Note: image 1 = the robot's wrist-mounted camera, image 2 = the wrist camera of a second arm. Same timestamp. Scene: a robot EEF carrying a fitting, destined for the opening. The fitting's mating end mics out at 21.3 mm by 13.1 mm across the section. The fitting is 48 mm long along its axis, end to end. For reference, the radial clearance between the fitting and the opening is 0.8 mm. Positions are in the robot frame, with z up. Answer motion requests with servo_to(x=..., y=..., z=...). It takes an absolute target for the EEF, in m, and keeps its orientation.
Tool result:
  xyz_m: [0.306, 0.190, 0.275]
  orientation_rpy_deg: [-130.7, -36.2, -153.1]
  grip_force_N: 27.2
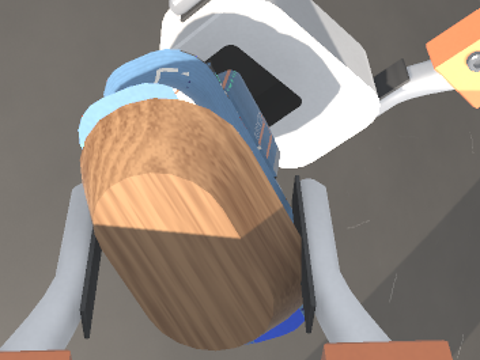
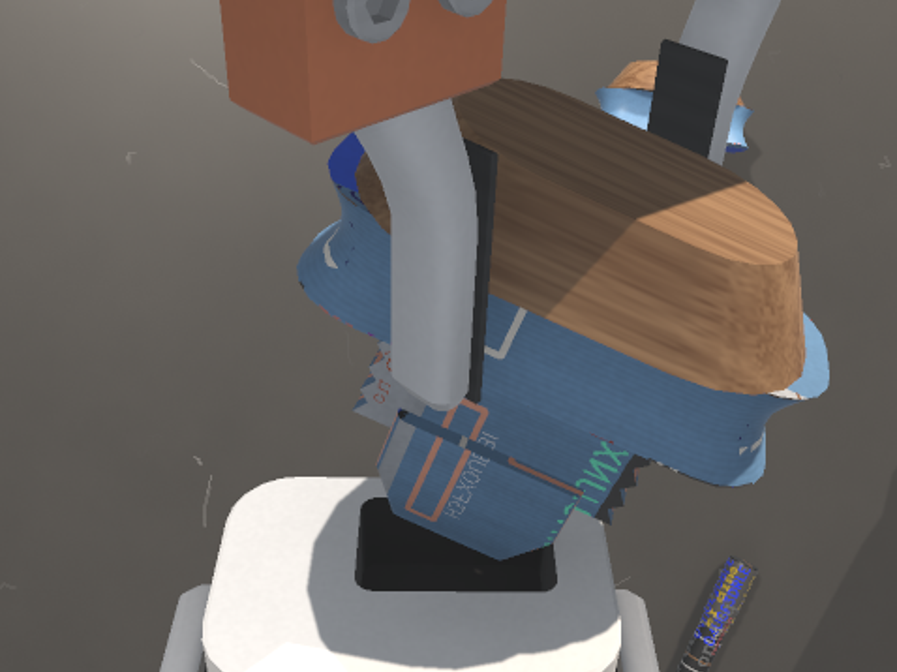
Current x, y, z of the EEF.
[0.306, 0.190, 0.275]
